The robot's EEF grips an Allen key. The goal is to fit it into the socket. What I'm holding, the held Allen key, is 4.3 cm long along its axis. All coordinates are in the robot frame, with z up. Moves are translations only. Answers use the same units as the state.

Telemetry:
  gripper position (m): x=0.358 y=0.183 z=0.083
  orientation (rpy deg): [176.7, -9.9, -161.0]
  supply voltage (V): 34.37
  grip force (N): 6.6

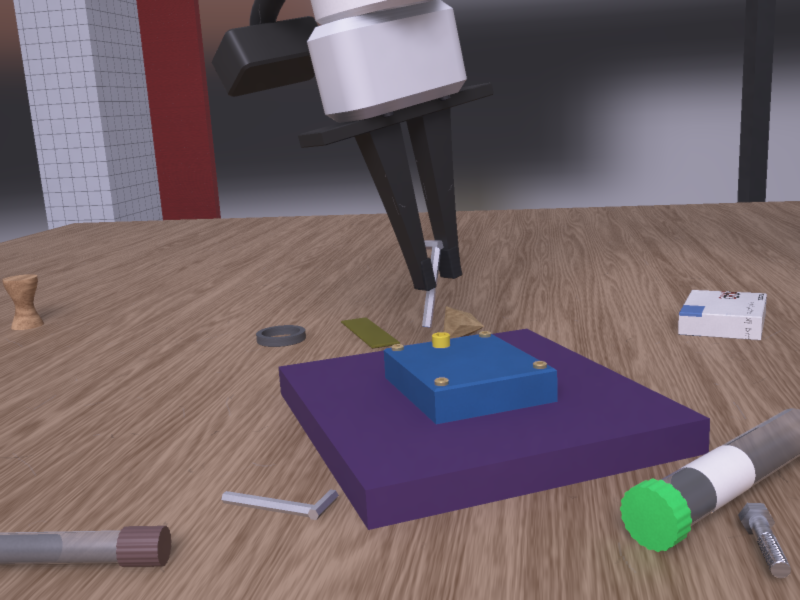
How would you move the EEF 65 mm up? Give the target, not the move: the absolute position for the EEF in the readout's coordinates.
x=0.358 y=0.183 z=0.148
